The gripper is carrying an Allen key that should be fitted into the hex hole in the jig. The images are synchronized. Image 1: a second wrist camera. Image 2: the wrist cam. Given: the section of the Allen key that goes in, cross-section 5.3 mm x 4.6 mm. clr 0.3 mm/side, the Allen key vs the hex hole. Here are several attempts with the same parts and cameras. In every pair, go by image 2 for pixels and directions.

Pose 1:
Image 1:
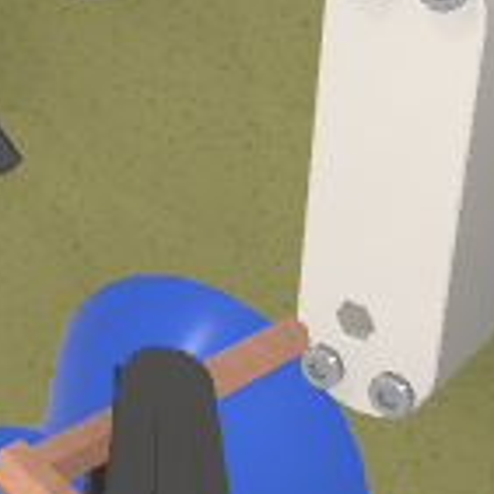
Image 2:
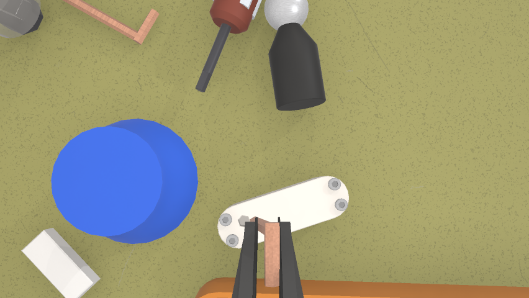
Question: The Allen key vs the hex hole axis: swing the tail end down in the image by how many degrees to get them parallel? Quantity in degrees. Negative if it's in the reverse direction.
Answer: 3
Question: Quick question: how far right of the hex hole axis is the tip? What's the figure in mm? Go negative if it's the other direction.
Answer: 5.6
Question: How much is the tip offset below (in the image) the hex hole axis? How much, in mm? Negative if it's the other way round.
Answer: -1.4
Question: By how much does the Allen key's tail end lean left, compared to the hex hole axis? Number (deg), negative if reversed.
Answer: -7
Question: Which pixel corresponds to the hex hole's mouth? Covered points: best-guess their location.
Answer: (243, 221)

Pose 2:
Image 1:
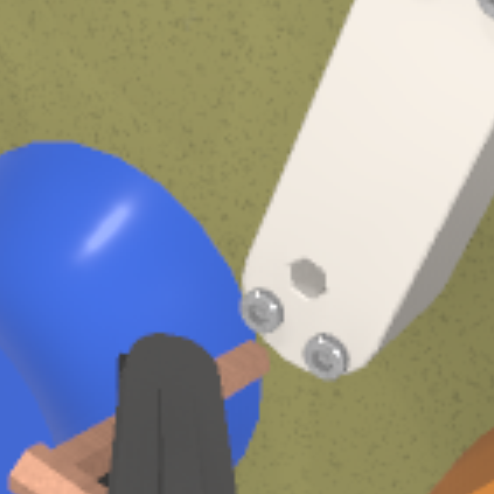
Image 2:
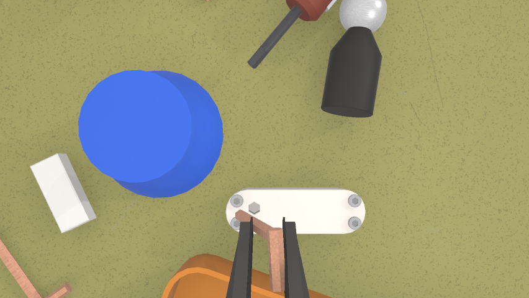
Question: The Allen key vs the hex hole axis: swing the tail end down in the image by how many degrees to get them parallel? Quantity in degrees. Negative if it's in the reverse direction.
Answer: -2
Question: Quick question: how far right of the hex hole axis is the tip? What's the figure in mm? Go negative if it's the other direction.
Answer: -5.9
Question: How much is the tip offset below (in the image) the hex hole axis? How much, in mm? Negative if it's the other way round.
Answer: 1.7
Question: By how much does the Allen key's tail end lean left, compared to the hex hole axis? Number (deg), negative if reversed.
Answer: -17
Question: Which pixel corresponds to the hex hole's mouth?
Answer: (254, 208)

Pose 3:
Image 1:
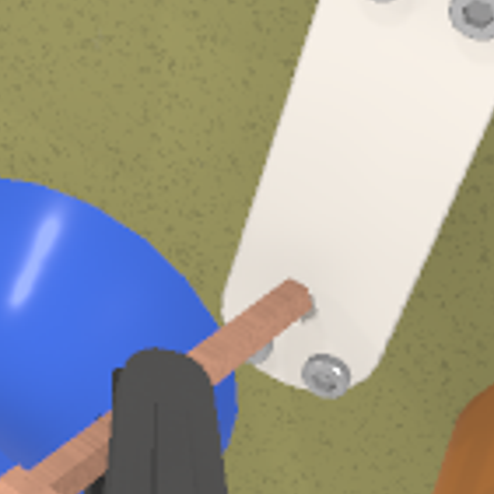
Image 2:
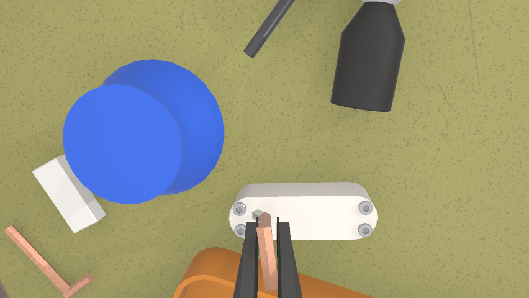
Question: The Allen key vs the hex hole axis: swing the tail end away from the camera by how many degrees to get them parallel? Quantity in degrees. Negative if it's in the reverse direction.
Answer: 17
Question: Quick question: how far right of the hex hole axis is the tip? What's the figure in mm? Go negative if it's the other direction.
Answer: 3.6
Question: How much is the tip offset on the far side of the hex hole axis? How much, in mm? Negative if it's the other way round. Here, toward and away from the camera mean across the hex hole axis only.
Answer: -1.0
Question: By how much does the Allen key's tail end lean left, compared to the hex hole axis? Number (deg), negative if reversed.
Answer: -1
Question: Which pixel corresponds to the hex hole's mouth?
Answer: (257, 215)

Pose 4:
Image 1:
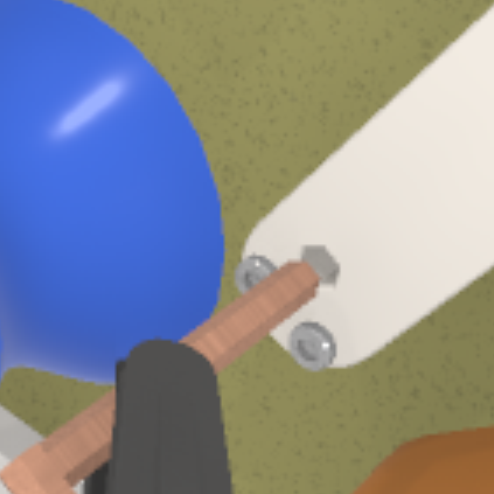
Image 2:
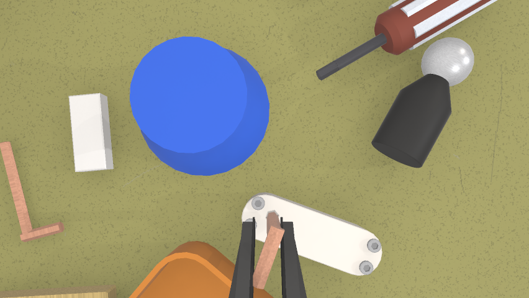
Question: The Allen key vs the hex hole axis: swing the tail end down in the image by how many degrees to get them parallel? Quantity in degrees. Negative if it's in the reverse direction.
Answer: 0
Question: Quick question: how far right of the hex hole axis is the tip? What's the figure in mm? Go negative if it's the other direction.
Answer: 0.0
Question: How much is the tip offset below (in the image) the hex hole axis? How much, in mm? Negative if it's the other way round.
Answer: -0.1
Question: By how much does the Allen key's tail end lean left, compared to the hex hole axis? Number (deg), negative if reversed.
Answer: 0
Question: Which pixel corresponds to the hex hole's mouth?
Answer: (272, 216)

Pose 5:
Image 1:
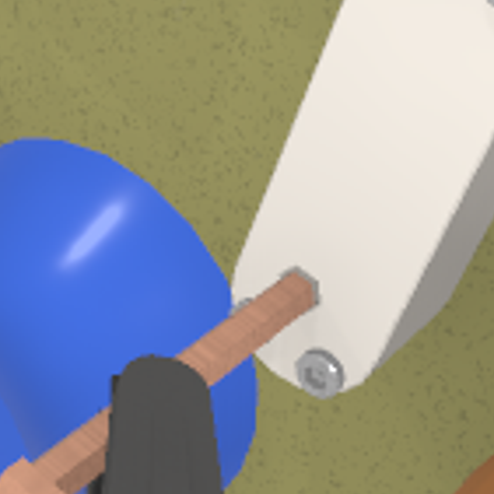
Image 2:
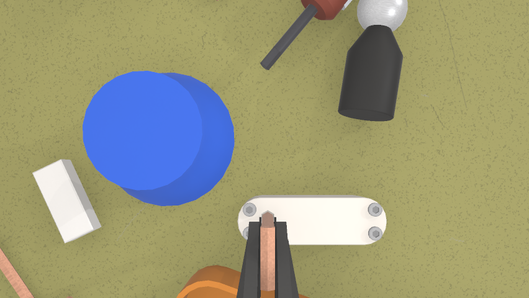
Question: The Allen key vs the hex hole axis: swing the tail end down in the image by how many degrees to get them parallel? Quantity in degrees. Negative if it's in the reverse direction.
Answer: 0
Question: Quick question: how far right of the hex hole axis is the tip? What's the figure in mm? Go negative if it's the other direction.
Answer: 0.0
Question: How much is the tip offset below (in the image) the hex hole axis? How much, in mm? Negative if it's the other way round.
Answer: 0.0
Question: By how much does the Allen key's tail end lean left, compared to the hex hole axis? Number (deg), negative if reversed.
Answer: 0
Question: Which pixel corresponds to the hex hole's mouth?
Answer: (267, 217)
